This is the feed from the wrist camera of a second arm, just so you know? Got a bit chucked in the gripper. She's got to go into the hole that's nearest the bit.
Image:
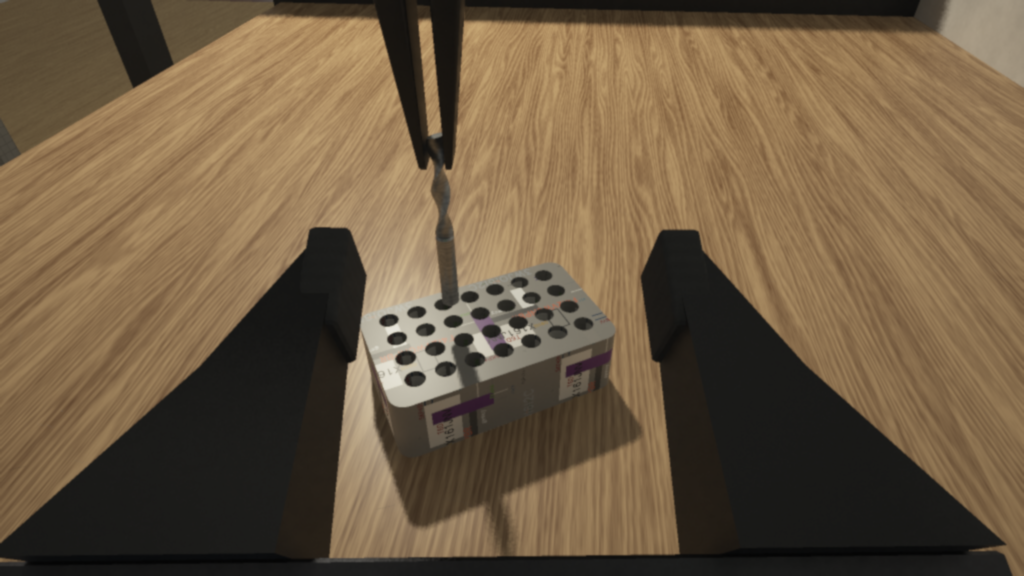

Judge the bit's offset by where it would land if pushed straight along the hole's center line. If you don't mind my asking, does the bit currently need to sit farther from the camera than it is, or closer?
farther
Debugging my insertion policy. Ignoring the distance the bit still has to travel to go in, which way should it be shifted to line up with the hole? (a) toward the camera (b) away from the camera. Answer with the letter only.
b
